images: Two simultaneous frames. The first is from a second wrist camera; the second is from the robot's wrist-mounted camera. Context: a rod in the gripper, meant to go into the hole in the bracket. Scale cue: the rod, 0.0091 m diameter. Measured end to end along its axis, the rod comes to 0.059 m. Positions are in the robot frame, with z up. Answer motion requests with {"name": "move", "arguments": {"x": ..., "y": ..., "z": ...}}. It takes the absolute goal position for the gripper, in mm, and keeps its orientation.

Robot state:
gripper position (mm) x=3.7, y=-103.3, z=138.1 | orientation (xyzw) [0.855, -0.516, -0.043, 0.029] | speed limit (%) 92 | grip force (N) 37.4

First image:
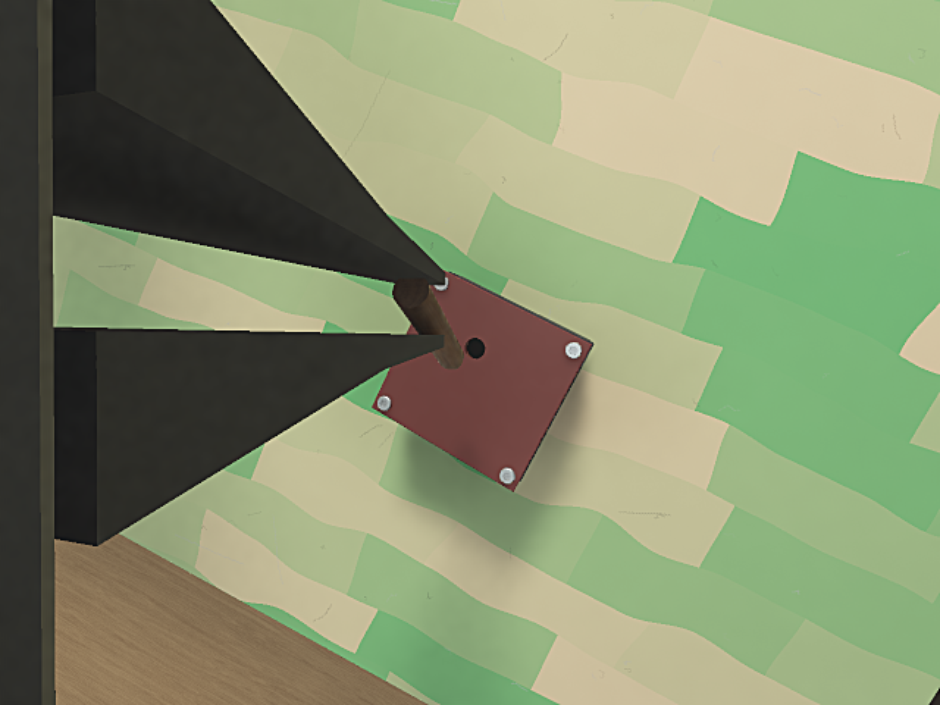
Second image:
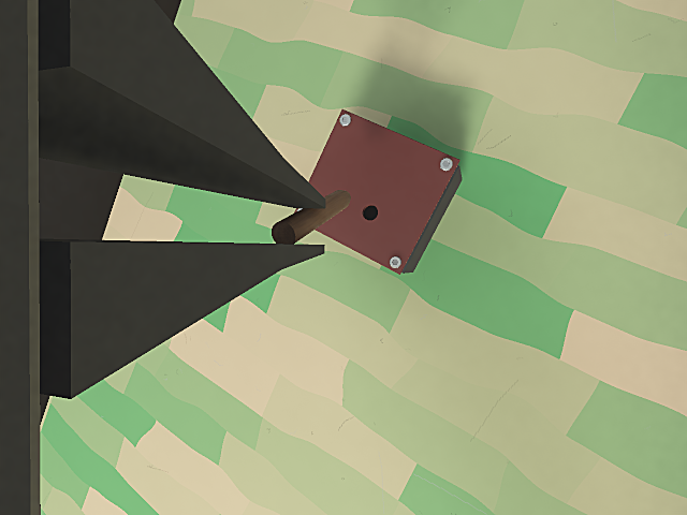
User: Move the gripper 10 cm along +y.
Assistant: {"name": "move", "arguments": {"x": 3.7, "y": -3.3, "z": 138.1}}
